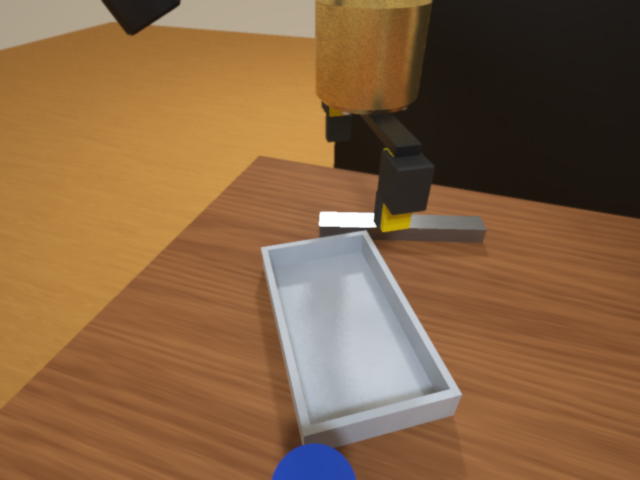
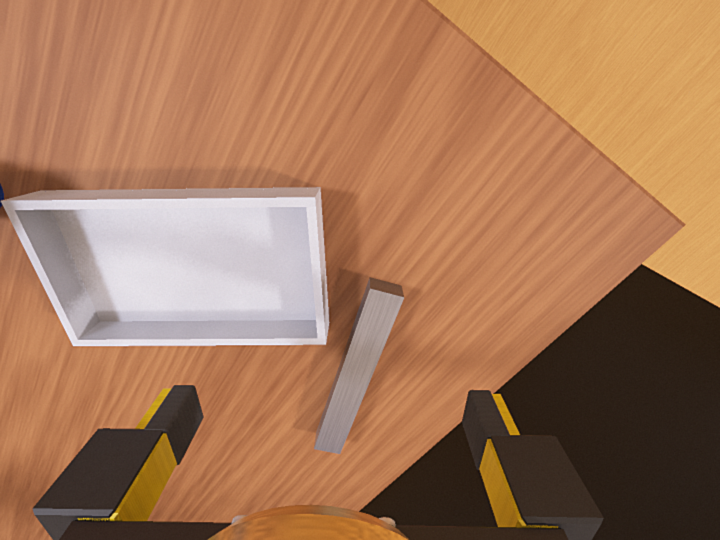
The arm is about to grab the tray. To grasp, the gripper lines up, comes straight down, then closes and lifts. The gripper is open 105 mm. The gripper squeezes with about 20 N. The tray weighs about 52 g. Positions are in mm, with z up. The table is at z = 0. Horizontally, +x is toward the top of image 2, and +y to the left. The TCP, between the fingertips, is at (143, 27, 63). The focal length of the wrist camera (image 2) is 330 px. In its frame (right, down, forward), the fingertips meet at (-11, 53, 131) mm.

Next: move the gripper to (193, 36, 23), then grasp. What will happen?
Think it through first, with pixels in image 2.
Open fingertips: (194, 246) and (433, 250)
Their height above the table: 23 mm
Way in: clear.
Between the pads: nothing. They close 3 mm short of it.
Answer: The fingers miss it, and close on air.
